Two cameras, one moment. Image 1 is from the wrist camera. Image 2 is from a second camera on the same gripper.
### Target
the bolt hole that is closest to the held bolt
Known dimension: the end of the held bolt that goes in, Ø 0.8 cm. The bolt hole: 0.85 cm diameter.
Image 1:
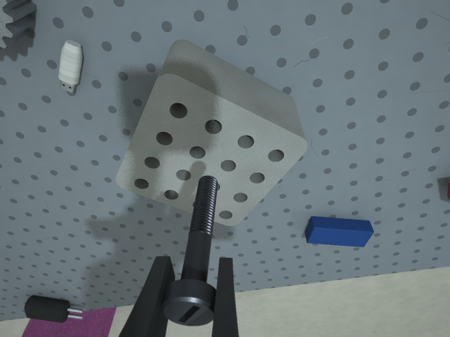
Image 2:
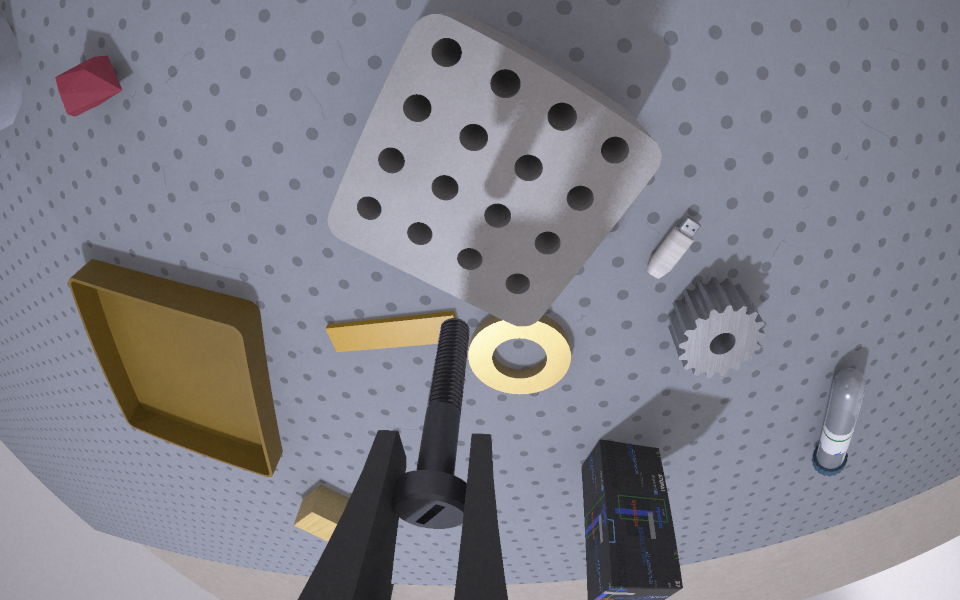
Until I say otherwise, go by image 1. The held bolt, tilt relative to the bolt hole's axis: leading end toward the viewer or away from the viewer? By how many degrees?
Away, 3°
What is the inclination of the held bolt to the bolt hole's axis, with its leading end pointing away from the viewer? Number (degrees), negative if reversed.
3
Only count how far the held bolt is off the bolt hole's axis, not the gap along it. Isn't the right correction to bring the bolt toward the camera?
Yes
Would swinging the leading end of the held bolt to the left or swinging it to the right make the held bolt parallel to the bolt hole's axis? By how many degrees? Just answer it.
Left, 2°
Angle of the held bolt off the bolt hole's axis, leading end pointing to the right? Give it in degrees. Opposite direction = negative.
2
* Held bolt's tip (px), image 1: [208, 182]
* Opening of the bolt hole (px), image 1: [213, 126]
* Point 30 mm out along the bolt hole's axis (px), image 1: [209, 166]
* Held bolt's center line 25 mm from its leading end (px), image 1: [201, 230]
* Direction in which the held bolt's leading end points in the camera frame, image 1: [0.06, -0.62, 0.78]
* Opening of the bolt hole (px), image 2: [469, 259]
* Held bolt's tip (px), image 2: [455, 328]
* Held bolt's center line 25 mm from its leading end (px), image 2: [444, 401]
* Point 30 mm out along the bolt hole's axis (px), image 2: [458, 313]
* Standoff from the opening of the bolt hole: 38 mm
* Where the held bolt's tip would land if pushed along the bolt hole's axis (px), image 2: [469, 256]
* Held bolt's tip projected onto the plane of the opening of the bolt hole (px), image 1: [213, 129]
